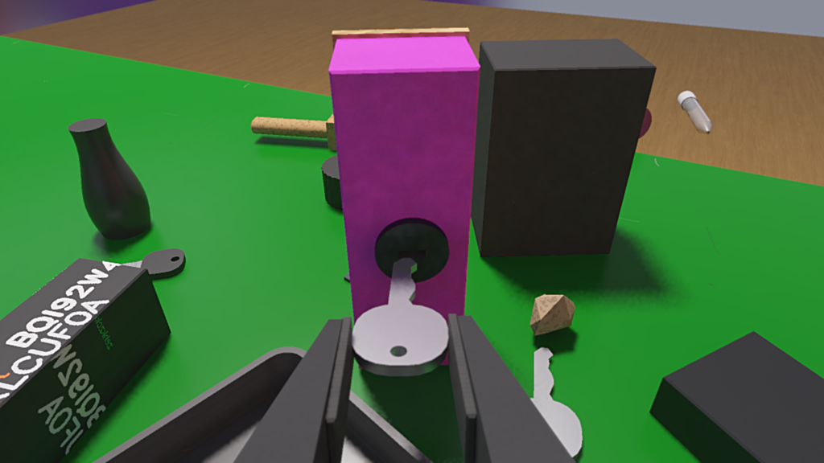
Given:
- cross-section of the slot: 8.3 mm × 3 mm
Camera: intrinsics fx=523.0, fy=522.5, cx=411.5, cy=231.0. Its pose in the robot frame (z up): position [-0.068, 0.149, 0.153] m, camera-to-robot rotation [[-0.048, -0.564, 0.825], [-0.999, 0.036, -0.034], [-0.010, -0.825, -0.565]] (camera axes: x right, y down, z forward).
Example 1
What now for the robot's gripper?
Tilt the grasped key's back end 4 degrees right and 7 degrees to the far side, pivoting on its tip. Move the grasped key 1.7 mm right. Then push it straight in.
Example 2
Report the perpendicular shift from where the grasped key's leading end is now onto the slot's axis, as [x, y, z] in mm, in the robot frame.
[0.0, -1.8, -0.2]
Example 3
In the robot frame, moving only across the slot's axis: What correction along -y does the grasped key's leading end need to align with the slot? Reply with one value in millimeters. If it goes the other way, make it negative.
1.8
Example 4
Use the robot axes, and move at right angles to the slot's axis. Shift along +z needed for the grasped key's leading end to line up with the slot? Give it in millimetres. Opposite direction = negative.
-0.2
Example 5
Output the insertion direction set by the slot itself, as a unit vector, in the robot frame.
[1.00, 0.00, 0.00]
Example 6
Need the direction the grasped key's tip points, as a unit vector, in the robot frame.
[0.99, -0.08, -0.12]
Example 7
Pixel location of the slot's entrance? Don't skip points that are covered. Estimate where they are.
(412, 254)
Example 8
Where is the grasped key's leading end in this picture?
(406, 261)
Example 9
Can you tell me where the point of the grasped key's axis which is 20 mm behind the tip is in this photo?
(403, 299)
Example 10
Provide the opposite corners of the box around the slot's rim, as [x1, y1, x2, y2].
[398, 249, 425, 258]
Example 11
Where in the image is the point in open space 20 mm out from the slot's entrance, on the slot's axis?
(415, 297)
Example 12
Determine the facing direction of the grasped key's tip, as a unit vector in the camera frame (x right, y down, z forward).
[0.03, -0.46, 0.89]
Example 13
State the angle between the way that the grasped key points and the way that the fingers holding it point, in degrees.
7 degrees
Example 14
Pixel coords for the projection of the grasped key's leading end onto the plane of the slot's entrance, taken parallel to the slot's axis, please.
(406, 253)
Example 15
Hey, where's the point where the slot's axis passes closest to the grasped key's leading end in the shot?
(412, 261)
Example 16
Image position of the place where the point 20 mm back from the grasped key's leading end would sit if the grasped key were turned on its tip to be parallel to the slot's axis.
(409, 306)
